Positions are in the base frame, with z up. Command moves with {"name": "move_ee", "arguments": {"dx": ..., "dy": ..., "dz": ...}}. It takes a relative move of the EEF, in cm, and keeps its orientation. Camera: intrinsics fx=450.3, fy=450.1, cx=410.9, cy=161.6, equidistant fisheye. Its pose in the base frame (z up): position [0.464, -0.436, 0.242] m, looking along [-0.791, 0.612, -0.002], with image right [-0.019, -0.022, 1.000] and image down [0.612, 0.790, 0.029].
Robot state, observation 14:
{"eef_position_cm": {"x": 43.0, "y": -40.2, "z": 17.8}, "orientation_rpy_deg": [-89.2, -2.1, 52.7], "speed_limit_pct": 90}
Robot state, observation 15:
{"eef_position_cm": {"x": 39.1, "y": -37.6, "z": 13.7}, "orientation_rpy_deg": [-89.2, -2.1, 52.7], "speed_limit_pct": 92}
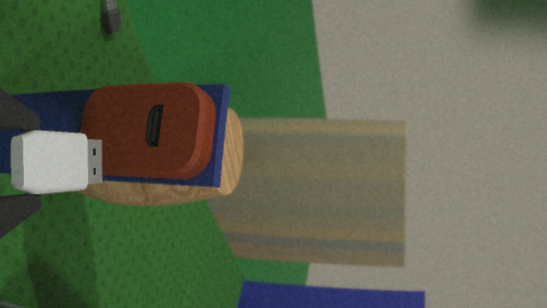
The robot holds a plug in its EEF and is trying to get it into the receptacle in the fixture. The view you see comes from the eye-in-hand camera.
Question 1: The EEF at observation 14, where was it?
{"x": 43.0, "y": -40.2, "z": 17.8}

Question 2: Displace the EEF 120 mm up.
{"name": "move_ee", "arguments": {"dx": 0.0, "dy": 0.0, "dz": 12.0}}

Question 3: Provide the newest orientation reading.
[-89.2, -2.1, 52.7]
